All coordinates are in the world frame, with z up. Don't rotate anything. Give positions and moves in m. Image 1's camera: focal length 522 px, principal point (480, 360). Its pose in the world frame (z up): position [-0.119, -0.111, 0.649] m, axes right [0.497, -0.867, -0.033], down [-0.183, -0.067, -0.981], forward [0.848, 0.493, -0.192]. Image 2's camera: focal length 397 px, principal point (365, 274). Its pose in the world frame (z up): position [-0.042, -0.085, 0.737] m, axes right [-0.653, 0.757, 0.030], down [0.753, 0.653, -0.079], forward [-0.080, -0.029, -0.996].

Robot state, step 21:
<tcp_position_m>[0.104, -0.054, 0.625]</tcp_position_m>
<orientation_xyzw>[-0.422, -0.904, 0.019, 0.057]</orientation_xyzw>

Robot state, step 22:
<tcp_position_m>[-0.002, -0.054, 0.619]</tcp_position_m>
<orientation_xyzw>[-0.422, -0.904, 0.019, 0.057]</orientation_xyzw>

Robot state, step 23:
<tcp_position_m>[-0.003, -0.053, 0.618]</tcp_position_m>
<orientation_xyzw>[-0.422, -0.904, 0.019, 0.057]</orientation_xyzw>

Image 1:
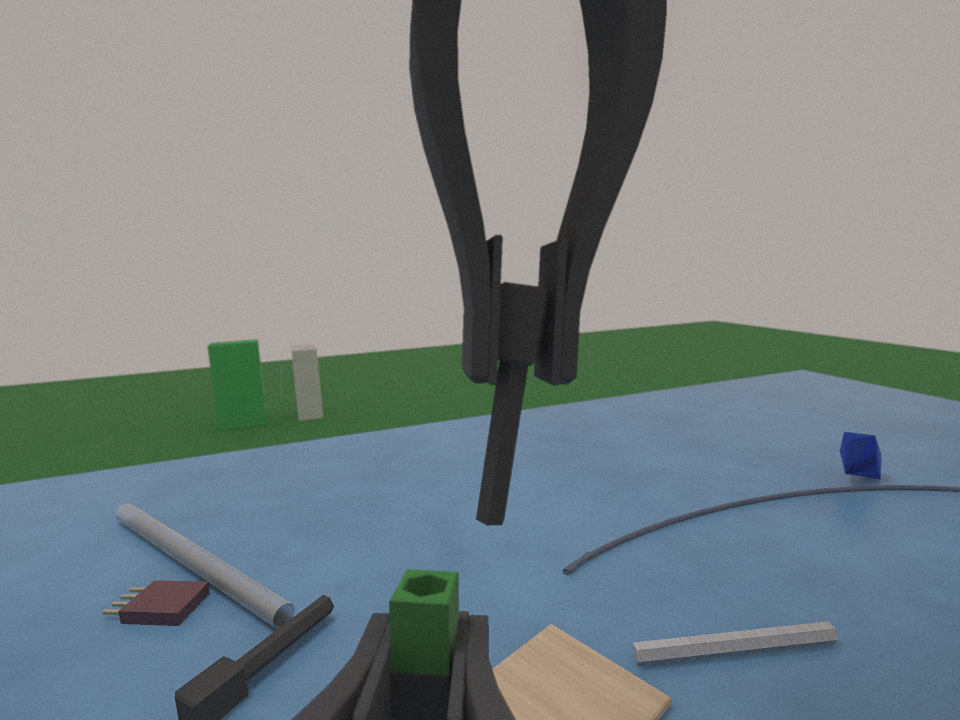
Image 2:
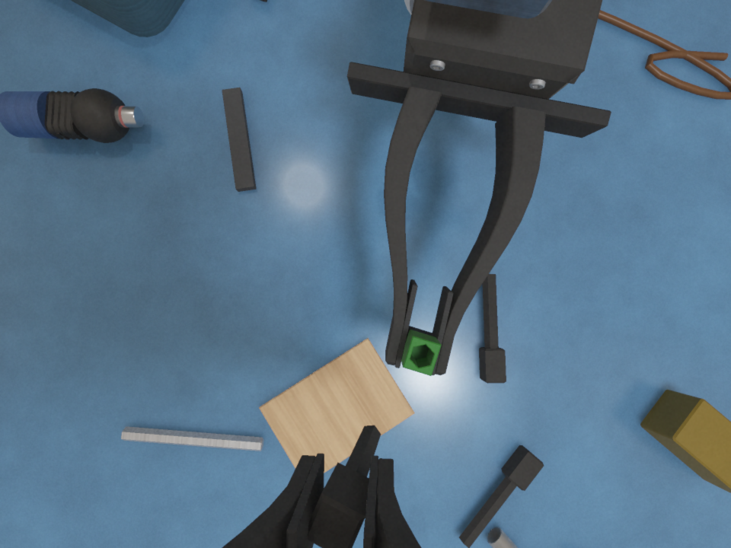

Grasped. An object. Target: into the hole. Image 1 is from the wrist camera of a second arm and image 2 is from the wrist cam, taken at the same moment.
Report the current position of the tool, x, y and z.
[-0.003, -0.053, 0.618]
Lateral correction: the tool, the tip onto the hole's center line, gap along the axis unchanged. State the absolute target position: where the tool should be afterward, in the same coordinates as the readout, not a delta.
[-0.038, -0.058, 0.623]
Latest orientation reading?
[-0.422, -0.904, 0.019, 0.057]
